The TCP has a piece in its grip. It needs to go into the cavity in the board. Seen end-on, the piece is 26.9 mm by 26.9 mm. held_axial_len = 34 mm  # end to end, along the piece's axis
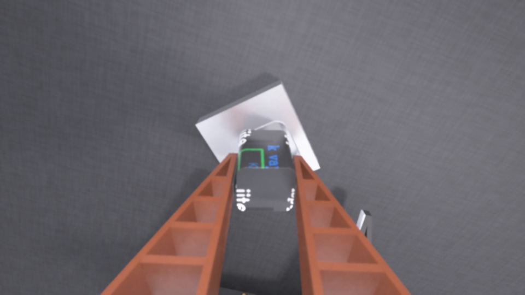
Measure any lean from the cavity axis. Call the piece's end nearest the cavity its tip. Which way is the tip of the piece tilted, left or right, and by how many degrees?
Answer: Left, 3 degrees

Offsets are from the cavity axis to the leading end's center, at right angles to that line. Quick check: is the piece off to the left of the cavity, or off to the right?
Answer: It's off to the left.

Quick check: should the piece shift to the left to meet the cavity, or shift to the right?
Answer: It should shift to the right.

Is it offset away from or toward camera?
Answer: Toward

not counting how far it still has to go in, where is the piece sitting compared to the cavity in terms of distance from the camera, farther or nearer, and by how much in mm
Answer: nearer, 4 mm

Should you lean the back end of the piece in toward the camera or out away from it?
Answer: toward

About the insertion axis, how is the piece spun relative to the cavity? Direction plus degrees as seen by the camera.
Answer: CW 28°
